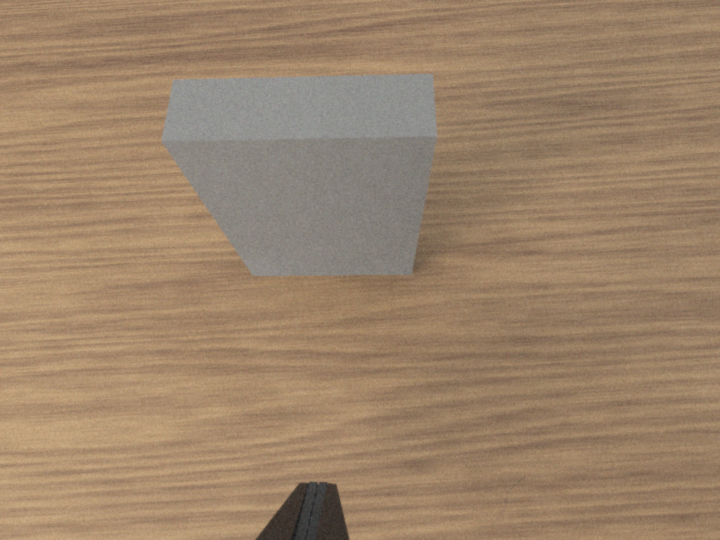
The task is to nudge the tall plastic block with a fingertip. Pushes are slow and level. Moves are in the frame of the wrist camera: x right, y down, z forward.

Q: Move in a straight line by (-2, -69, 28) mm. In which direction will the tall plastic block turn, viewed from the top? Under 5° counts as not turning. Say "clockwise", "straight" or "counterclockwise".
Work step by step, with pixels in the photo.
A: The push goes from (318, 491) to (318, 209).
In the photo, it goes mostly up.
The center of mass is at (320, 200). Projected to the push's height, it's at (329, 239).
The push's line passes left of the center of mass.
Pushing up, left of the center of mass, turns it clockwise.
Answer: clockwise
